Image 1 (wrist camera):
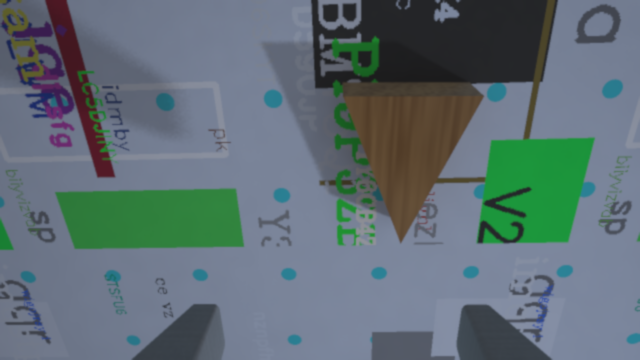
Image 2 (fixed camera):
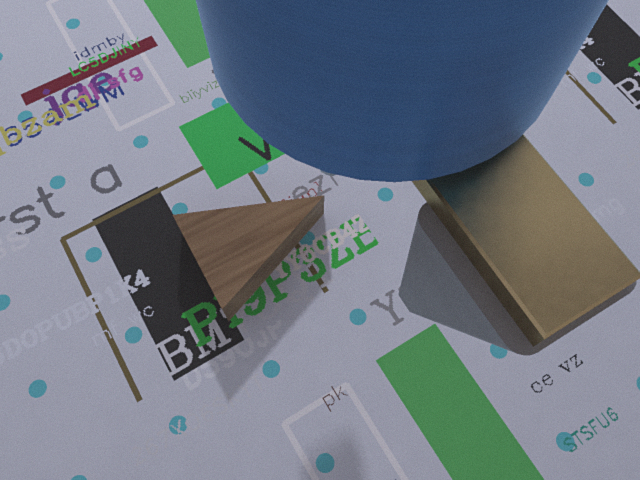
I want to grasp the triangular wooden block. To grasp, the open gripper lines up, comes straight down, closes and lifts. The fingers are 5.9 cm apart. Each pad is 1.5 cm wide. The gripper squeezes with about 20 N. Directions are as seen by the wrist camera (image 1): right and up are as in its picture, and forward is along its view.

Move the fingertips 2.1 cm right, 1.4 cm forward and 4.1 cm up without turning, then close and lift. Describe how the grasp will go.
A finger catches its edge, and pushes it aside.

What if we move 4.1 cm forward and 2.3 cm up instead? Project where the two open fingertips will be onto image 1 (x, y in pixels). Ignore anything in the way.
(248, 218) and (421, 217)
